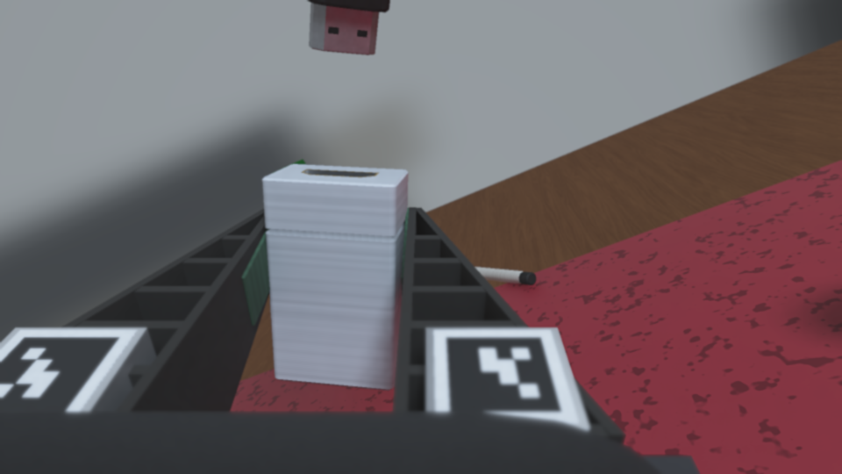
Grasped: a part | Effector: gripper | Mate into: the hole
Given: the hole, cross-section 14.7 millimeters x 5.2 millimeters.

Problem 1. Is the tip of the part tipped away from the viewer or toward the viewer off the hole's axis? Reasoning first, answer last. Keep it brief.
If it were straight, the part would be seen about 91° from end-on
It's seen about 82° from end-on
Its tail end leans 91 - 82 = 9° toward the viewer, so its tip points away from the viewer
Answer: away
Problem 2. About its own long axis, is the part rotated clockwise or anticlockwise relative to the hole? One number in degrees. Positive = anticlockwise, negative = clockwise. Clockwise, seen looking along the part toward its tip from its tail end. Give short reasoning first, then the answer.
Across its tip, its midline runs from (311, 48) to (374, 54)
Matched to the hole, that would run from (311, 46) to (375, 57)
So it's rolled about 31° anticlockwise
Answer: 31
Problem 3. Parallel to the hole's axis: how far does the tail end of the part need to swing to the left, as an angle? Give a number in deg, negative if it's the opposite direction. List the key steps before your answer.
Tip at (343, 51)
10 mm back along its center line: (347, 1)
If it were straight, that would be at (342, 0)
The difference has a component of 4.6 px to the right
At about 4.87 px/mm, that's 4.6 / 4.87 = 0.9 mm
Its tail end leans asin(0.9 / 10) = 5° that way, so its tip points to the left
Answer: 5
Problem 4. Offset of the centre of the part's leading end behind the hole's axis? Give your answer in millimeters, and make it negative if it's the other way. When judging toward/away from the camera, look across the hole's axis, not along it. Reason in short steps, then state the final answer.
Tip at (343, 51), hole at (339, 173)
Gap along the axis ≈ 23.8 mm
Pushed straight in, it lands at (345, 162)
Its miss has a component of 11.5 px away from the viewer
Scale that way ≈ 0.83 px/mm
Offset = 11.5 / 0.83 = 13.9 mm
Answer: 13.9
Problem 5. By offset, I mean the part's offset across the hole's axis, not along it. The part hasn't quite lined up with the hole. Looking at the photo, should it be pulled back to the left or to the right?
It should be pulled back to the left.
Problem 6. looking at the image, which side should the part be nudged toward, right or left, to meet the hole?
left
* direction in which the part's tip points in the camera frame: [-0.14, 0.89, 0.43]
